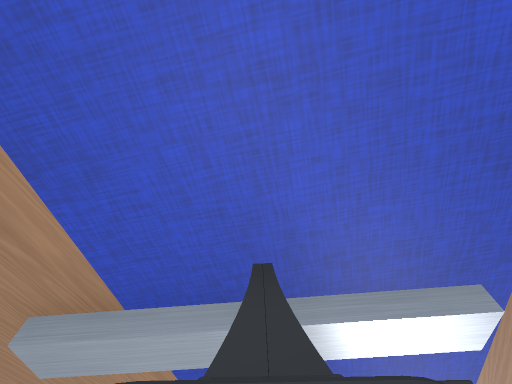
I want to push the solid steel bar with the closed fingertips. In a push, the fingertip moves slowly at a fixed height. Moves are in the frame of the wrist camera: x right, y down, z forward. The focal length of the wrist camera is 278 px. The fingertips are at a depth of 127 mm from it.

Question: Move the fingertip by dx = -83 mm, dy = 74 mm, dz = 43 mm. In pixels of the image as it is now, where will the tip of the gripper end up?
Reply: (125, 370)

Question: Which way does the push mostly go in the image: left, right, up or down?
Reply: left

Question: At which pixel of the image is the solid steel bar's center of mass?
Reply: (252, 333)

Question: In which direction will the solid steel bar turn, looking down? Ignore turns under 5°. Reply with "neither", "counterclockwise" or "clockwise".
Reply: counterclockwise

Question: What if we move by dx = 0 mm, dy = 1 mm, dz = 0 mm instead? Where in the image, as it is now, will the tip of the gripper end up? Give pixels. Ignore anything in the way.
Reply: (262, 272)

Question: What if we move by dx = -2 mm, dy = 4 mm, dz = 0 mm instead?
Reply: (258, 278)
